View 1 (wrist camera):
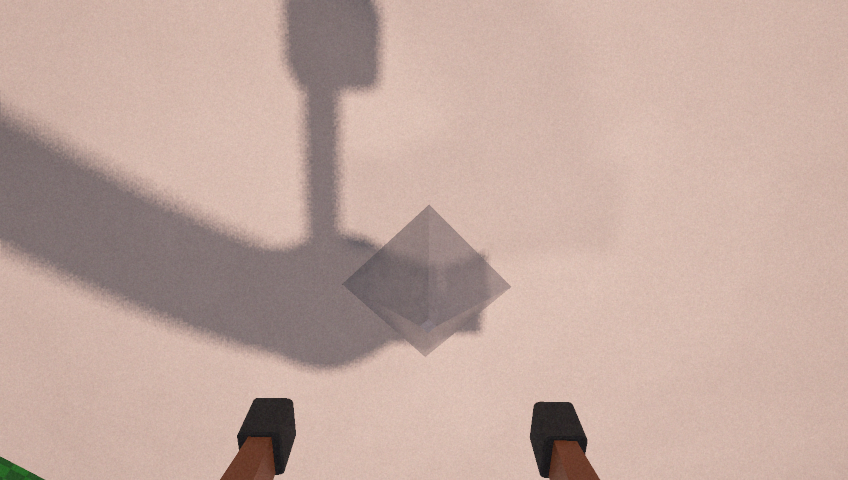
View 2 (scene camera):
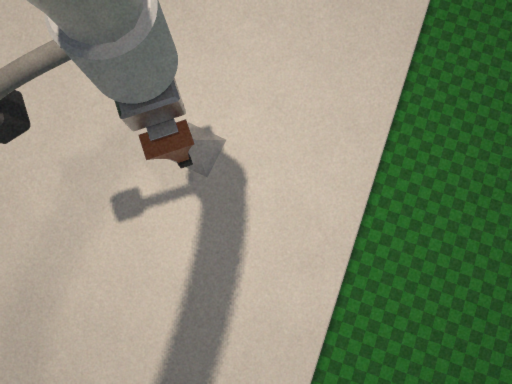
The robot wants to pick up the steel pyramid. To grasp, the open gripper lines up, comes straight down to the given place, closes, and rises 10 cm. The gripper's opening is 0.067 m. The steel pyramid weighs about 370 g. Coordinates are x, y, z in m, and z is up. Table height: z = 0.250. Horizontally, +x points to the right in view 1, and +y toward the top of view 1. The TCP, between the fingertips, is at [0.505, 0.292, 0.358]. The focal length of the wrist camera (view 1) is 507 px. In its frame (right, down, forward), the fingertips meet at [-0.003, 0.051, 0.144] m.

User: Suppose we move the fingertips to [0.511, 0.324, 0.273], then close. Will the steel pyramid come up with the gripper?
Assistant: No

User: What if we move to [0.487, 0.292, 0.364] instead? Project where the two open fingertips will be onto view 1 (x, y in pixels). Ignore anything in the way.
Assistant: [224, 434] and [471, 437]

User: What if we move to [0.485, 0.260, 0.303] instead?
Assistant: [284, 387] and [449, 389]

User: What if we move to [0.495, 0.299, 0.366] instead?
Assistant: [248, 416] and [501, 419]
